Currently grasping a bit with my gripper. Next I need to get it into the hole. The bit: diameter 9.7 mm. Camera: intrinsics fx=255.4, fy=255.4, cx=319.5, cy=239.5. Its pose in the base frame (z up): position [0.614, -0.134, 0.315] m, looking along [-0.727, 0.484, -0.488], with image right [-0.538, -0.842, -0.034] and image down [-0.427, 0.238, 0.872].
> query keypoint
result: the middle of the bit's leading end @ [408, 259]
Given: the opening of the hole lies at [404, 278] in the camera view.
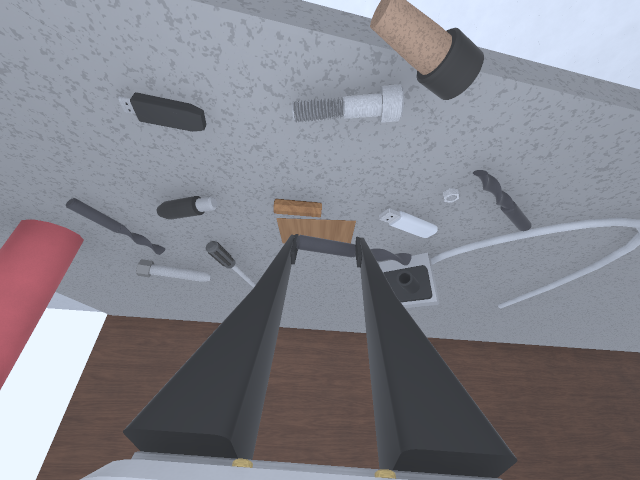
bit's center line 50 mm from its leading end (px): [353, 250]
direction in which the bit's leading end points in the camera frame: [0.91, 0.16, 0.38]
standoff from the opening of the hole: 44.4 mm
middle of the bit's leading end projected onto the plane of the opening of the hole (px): [422, 278]
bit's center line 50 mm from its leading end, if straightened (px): [386, 230]
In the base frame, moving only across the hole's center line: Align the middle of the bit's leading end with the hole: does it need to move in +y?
yes
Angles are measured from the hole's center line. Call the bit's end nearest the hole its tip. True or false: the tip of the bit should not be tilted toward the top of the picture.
True
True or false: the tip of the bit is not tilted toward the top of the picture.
False
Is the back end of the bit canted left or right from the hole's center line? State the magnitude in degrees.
left, 34 degrees
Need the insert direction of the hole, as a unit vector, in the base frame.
[-1.00, 0.00, 0.00]
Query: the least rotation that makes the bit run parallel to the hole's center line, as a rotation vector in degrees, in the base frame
[0, 5, -33]
